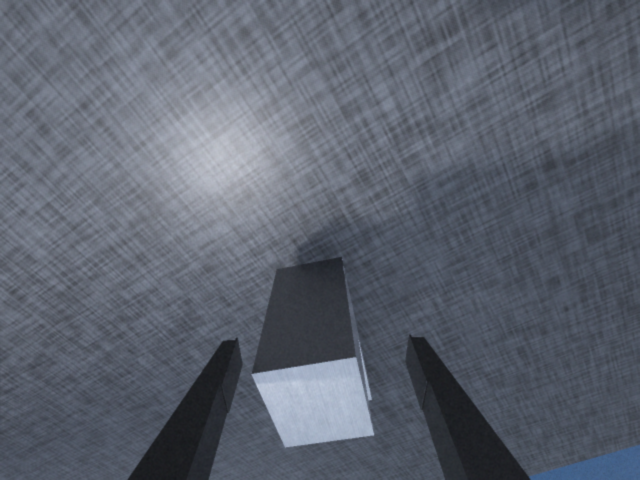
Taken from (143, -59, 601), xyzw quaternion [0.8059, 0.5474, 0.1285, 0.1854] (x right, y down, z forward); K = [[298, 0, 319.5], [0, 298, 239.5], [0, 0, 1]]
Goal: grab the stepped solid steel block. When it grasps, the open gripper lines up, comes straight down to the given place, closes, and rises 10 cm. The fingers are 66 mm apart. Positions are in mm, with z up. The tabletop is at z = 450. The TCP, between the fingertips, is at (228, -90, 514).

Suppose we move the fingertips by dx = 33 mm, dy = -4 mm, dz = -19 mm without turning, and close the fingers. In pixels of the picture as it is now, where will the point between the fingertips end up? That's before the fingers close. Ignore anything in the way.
(338, 367)

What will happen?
It's held firmly, and lifts cleanly.
